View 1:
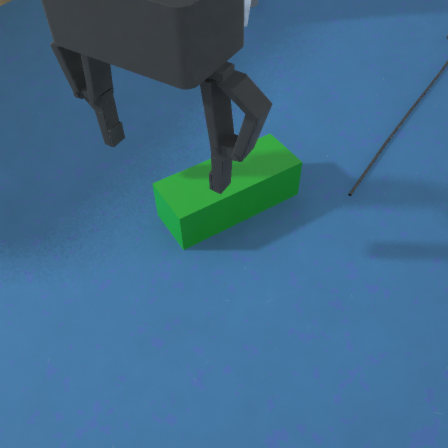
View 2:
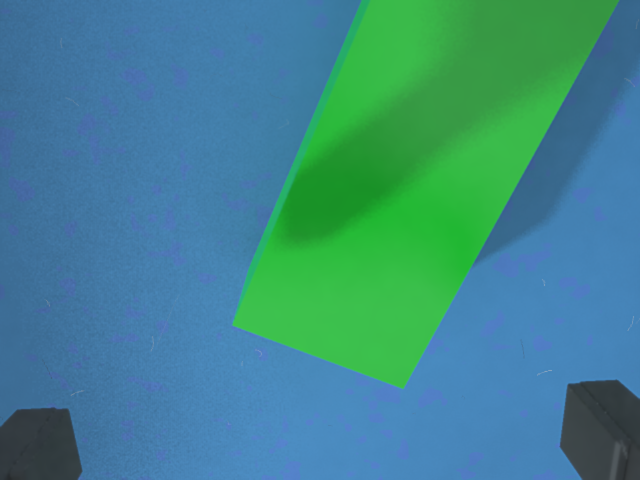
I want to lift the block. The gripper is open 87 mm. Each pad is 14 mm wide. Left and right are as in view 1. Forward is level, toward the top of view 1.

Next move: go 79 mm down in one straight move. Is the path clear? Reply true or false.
false
